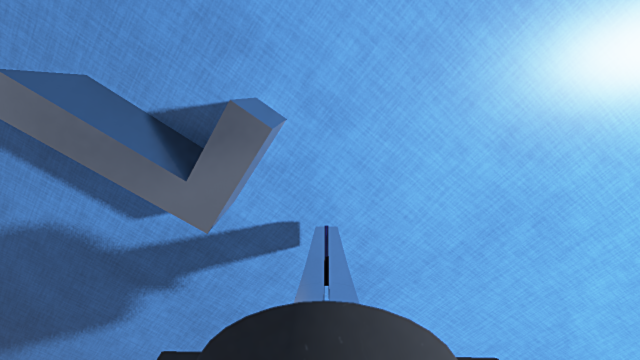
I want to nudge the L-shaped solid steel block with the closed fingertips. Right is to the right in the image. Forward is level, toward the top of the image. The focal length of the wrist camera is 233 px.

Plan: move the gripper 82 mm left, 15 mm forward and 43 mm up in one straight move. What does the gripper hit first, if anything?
Nothing

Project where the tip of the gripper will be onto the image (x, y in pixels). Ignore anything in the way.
(113, 268)

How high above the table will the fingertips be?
57 mm

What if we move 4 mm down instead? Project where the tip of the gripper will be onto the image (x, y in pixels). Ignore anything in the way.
(326, 234)

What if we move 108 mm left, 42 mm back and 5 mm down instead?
(163, 285)
